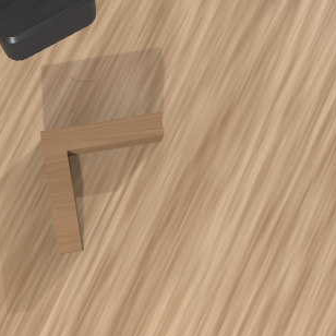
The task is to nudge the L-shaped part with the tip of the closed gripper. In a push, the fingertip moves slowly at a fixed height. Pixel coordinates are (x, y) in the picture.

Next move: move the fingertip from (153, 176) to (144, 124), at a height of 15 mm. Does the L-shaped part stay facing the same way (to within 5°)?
No.
